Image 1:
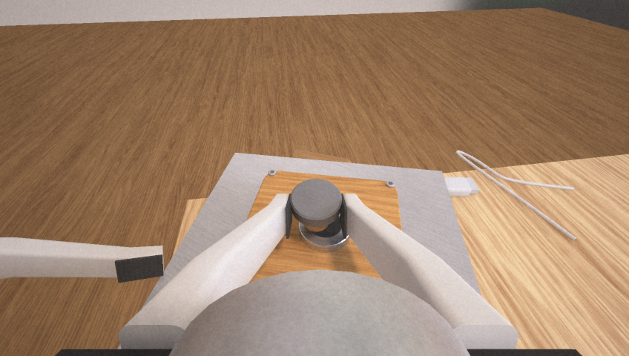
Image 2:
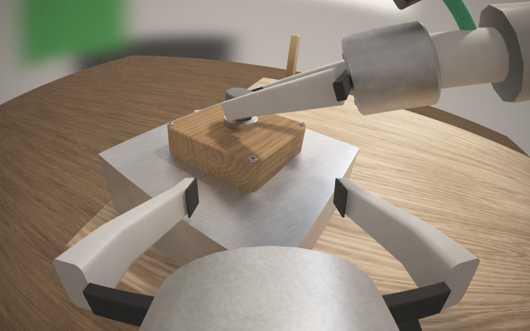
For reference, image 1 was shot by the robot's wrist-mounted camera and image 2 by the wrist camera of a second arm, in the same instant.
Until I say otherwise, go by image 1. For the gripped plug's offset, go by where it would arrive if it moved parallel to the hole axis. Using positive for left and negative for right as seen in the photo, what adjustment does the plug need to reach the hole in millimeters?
-6.1 mm
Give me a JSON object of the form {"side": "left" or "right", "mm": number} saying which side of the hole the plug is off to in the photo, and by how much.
{"side": "left", "mm": 6.1}
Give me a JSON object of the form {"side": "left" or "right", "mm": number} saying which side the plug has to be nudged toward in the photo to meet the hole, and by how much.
{"side": "right", "mm": 6.1}
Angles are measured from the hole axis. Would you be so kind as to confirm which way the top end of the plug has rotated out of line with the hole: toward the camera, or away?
Toward
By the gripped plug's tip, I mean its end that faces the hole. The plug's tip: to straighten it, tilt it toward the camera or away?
Toward, by 6°.
